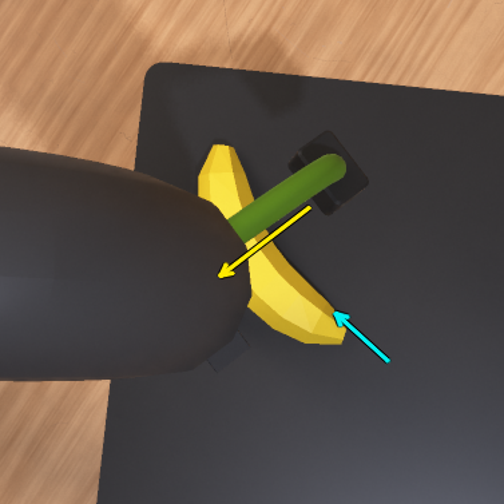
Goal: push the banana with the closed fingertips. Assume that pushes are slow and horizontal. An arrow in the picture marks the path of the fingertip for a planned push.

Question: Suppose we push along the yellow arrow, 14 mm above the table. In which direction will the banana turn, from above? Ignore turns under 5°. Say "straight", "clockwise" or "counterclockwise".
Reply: counterclockwise
